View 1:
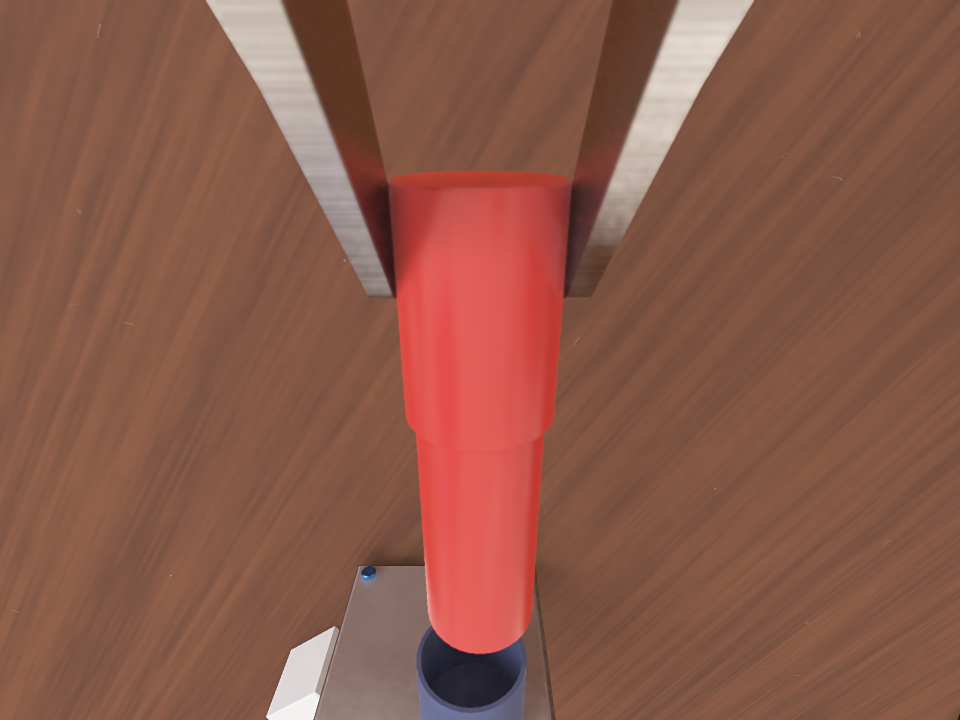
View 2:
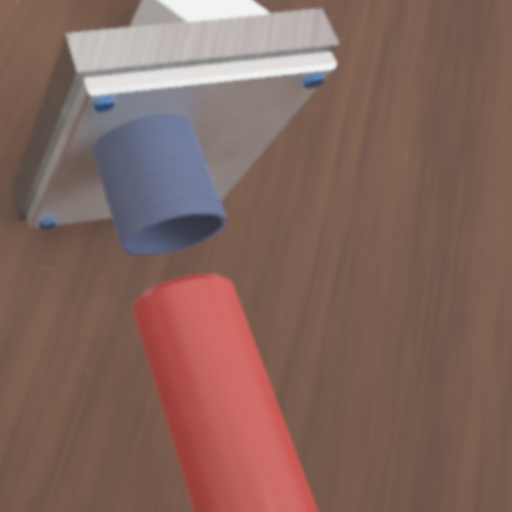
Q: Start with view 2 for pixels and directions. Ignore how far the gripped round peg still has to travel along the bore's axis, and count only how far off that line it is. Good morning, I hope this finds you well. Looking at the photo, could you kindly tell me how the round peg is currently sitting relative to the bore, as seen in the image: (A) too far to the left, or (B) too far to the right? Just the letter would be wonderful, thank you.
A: A
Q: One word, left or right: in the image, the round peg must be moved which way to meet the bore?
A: right
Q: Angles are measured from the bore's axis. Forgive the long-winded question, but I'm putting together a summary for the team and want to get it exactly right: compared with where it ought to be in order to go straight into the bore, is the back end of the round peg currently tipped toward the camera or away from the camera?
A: Toward
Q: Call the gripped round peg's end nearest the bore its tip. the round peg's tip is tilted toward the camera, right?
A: no
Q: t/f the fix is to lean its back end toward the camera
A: false
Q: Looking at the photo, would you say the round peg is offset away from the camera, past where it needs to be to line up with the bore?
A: Yes
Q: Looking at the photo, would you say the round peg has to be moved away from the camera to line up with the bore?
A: No
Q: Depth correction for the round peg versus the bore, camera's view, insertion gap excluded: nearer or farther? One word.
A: nearer
